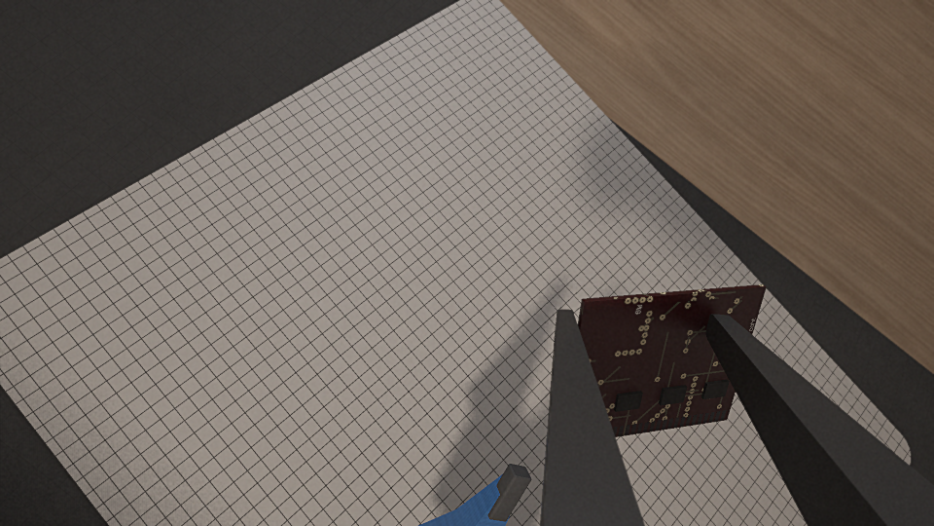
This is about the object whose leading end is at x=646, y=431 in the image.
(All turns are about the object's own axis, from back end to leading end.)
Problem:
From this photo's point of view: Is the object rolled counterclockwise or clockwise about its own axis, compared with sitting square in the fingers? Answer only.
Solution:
counterclockwise
